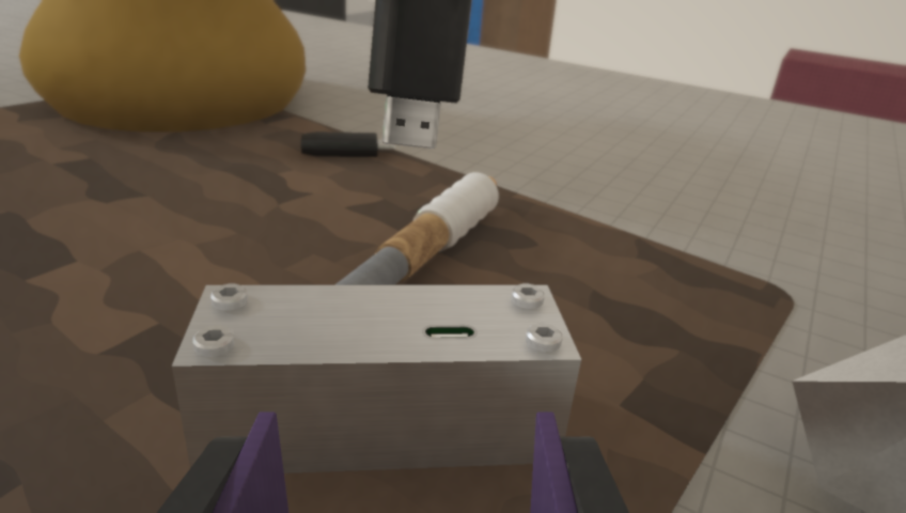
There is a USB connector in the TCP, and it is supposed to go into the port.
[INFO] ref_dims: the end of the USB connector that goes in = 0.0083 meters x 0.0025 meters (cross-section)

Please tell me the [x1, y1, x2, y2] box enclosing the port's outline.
[425, 326, 474, 337]
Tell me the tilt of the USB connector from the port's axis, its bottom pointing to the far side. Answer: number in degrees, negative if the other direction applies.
-16
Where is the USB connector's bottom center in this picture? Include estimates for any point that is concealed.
(409,145)
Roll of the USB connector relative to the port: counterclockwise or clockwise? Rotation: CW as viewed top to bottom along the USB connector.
counterclockwise
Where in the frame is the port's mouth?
(449,332)
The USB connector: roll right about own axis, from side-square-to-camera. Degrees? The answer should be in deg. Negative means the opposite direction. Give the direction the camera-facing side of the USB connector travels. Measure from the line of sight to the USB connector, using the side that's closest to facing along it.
+11
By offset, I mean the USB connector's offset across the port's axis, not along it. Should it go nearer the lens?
No
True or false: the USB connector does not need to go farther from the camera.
False
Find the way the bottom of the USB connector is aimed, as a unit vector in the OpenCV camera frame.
[-0.12, 0.97, 0.23]
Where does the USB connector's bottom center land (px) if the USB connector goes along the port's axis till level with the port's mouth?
(401,340)
